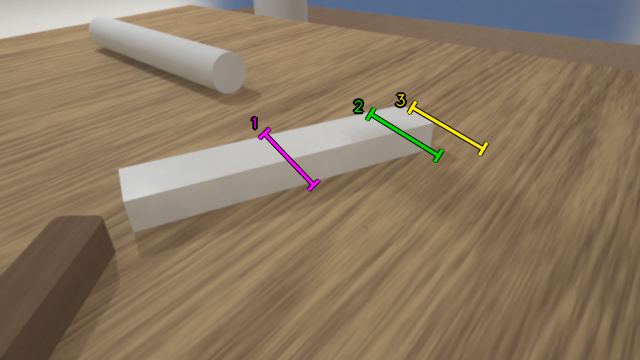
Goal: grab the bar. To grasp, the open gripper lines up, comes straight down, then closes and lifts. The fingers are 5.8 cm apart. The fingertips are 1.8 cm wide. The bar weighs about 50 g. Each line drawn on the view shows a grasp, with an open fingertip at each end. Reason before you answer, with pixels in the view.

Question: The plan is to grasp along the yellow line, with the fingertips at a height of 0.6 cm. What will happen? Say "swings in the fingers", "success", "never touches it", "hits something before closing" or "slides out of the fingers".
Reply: Open fingertips: [412, 107] and [483, 148]
Way in: clear.
Between the pads: nothing. They close 0.5 cm to the side of it.
Answer: never touches it
